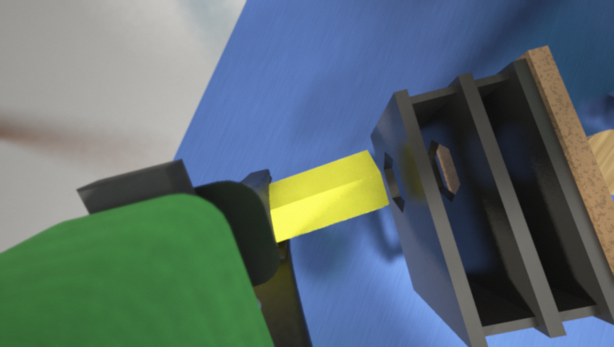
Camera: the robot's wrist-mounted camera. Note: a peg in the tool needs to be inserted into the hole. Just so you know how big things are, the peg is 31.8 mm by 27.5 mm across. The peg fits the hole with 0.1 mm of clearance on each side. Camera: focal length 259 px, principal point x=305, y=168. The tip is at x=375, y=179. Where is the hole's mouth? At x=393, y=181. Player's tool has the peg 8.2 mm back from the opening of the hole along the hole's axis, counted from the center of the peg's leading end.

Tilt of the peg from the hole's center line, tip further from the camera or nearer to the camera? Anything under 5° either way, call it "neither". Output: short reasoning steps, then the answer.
If it were straight, the peg would be seen about 80° from end-on
It's seen about 80° from end-on
Its rear end leans 80 - 80 = 0°
So: neither

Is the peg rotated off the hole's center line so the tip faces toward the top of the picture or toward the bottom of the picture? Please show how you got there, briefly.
Tip at x=375, y=179
50 mm back along its center line: x=281, y=211
If it were straight, that would be at x=279, y=202
The difference has a component of 9.5 px toward the bottom of the picture
At about 1.97 px/mm, that's 9.5 / 1.97 = 4.8 mm
Its rear end leans asin(4.8 / 50) = 6° that way, so its tip points toward the top of the picture
So: up

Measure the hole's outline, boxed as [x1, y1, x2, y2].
[383, 152, 405, 211]

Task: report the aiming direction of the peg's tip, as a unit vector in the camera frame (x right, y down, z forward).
[0.94, -0.33, -0.06]

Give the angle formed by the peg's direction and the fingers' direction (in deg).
88°

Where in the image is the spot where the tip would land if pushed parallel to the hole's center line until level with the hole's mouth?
x=392, y=175

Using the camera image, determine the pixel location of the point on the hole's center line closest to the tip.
x=377, y=185

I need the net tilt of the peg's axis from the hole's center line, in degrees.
6°
